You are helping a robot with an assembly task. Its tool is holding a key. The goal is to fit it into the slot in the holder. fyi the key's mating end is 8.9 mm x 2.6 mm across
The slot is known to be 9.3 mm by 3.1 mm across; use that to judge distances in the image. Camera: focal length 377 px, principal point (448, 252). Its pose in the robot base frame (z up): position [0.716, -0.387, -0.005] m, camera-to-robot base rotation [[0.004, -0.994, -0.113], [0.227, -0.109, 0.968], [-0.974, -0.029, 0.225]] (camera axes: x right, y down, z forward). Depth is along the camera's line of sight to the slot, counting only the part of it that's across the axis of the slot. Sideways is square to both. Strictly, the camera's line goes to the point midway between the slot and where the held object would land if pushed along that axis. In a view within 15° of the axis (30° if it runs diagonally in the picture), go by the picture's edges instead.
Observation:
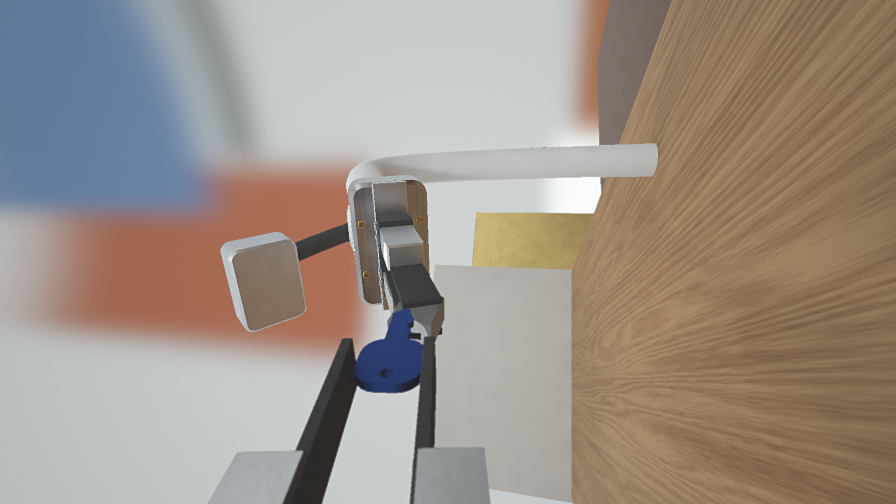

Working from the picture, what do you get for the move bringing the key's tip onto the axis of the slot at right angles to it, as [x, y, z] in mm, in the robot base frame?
[-10.2, 2.6, -0.1]
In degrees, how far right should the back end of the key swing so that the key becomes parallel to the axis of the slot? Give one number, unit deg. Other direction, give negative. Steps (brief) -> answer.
Tip at (406, 312)
30 mm back along its center line: (391, 364)
If it were straight, that would be at (377, 360)
The difference has a component of 13.6 px right
At about 3.23 px/mm, that's 13.6 / 3.23 = 4.2 mm
Its back end leans asin(4.2 / 30) = 8° that way, so its tip points left
Final answer: -8
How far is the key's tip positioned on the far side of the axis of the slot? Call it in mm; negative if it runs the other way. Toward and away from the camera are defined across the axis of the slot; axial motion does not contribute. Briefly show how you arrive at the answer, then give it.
Tip at (406, 312), slot at (409, 335)
Gap along the axis ≈ 0.3 mm
Pushed straight in, it lands at (406, 311)
Its miss has a component of 19.4 px closer to the camera
Scale that way ≈ 2.13 px/mm
Offset = 19.4 / 2.13 = 9.1 mm
Final answer: -9.1
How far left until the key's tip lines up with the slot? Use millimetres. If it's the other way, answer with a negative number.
-5.4
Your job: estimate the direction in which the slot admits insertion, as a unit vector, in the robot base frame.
[0.24, 0.97, 0.02]
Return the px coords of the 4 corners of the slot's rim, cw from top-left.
(397, 330), (420, 333), (421, 339), (398, 337)
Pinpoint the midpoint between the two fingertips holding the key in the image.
(390, 358)
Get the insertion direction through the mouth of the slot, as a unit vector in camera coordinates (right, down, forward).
[0.20, -0.35, 0.92]
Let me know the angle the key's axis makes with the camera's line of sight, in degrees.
33
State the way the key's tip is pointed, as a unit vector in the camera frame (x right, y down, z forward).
[0.06, -0.39, 0.92]
